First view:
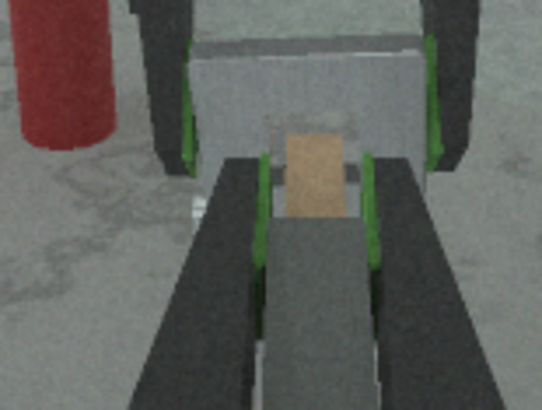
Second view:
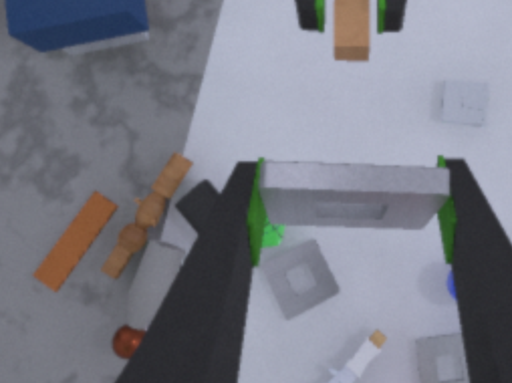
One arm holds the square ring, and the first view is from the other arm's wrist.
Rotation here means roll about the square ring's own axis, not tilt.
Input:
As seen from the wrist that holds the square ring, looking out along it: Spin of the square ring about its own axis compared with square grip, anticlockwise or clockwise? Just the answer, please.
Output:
clockwise
